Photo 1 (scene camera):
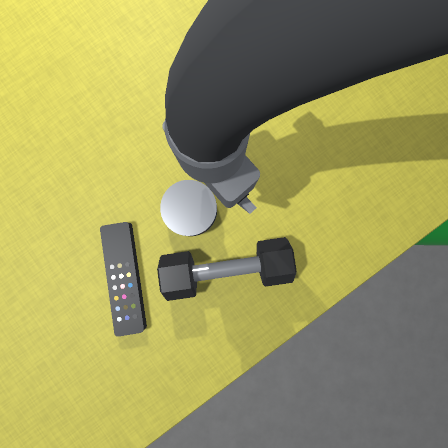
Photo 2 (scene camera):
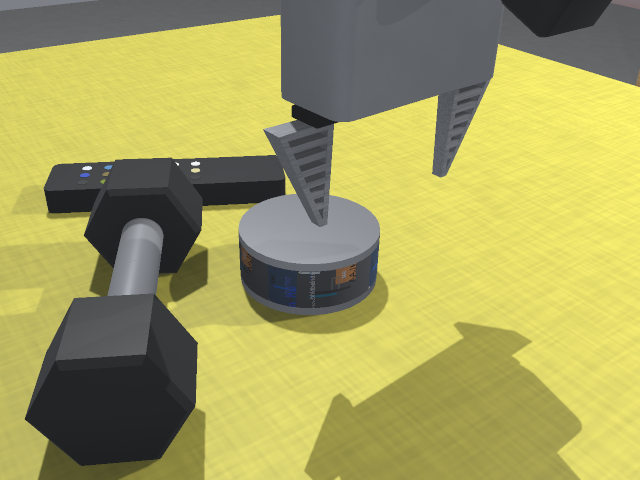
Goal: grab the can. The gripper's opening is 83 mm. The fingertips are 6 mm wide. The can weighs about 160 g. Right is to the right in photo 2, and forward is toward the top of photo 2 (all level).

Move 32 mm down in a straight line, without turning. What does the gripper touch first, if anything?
Nothing
